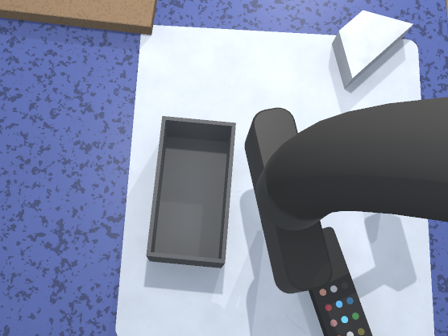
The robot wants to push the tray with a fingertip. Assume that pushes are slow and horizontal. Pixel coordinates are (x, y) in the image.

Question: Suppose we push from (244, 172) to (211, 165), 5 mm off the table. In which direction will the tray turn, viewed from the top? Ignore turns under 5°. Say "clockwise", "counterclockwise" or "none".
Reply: counterclockwise

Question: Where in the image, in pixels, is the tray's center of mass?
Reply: (192, 194)
